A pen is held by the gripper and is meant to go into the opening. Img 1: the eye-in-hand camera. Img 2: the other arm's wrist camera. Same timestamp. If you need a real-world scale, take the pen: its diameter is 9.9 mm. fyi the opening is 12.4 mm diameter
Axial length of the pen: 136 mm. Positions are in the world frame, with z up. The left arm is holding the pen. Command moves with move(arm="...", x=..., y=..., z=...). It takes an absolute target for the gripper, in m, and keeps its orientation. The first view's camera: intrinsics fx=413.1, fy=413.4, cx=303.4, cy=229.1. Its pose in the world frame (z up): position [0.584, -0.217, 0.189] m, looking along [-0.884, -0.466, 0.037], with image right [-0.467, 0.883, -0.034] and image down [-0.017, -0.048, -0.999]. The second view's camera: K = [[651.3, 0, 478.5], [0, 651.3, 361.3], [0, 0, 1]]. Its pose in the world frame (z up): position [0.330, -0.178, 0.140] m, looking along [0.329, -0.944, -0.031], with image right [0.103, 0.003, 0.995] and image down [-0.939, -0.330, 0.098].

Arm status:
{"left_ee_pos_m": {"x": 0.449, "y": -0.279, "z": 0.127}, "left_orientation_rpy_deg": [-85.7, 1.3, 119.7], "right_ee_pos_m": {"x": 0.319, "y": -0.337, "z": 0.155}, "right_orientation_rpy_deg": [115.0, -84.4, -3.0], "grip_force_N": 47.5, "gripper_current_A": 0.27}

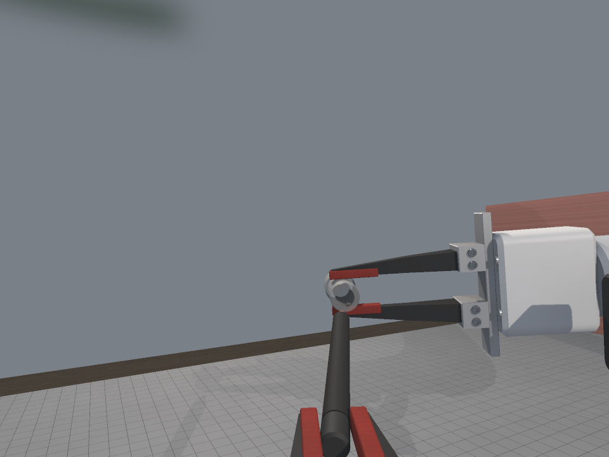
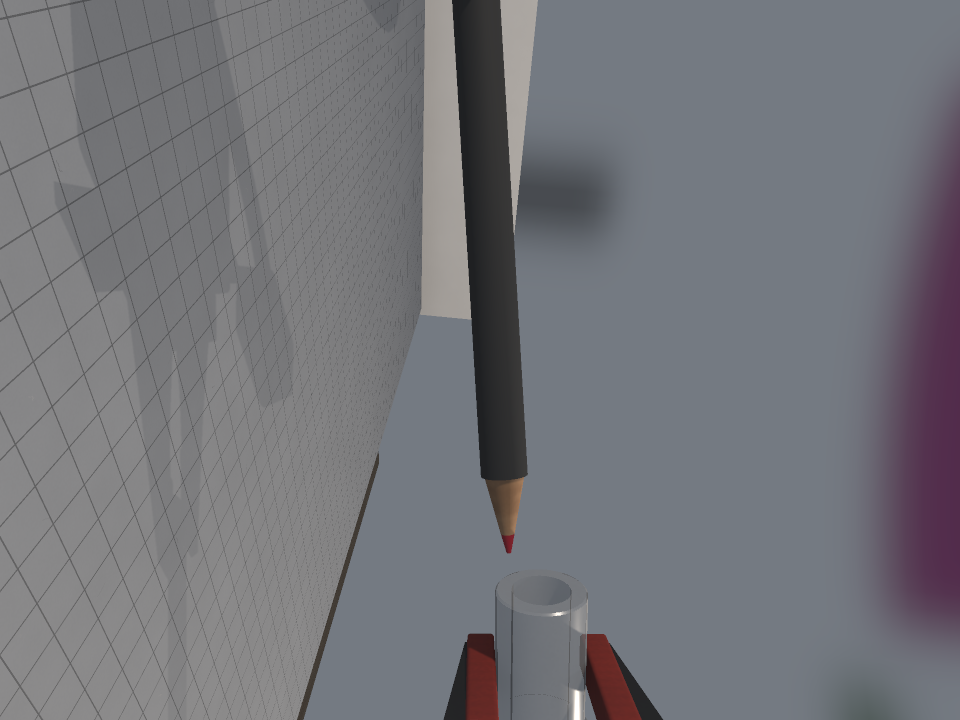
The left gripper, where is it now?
{"x": 0.449, "y": -0.279, "z": 0.127}
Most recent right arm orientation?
[115.0, -84.4, -3.0]
